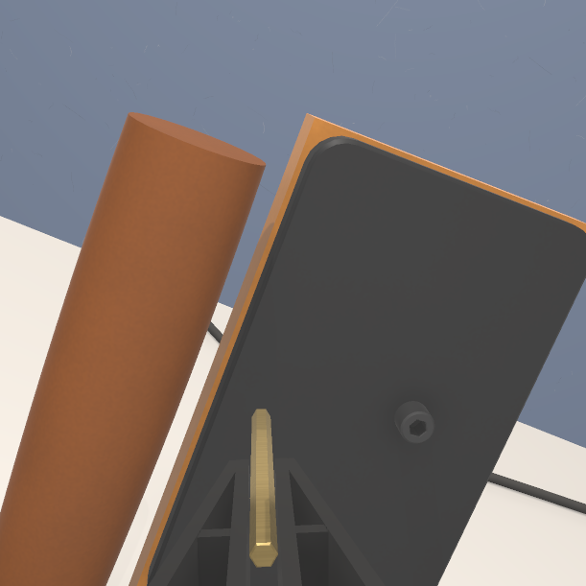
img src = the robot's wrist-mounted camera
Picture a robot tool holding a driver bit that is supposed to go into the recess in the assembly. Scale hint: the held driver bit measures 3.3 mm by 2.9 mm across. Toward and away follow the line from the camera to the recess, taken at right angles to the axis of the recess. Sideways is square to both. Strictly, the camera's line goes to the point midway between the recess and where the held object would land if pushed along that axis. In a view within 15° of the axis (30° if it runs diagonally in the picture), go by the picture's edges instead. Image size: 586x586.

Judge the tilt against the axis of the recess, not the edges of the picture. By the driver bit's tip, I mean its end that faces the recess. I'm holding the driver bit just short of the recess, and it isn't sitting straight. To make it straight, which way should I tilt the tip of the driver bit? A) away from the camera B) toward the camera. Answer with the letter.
B
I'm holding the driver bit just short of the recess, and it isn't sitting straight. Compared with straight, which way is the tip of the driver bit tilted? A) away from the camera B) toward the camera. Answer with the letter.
A
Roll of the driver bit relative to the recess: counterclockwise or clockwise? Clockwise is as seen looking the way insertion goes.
counterclockwise
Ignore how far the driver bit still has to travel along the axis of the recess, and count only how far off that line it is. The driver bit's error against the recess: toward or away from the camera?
Toward
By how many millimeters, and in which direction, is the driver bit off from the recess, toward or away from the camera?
18.7 mm toward the camera
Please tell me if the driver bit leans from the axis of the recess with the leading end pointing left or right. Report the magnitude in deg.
right, 1 degree
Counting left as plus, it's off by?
26.5 mm
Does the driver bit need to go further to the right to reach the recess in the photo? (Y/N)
Y
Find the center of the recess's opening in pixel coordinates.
[418, 428]
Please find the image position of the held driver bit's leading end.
[261, 416]
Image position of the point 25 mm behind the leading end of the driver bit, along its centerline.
[262, 469]
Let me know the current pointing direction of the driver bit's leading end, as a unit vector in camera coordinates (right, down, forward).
[-0.08, -0.12, 0.99]
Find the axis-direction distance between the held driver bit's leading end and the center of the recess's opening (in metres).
0.0064 m
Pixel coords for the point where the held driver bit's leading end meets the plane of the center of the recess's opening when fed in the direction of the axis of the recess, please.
[258, 400]
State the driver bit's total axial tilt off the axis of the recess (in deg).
10 degrees
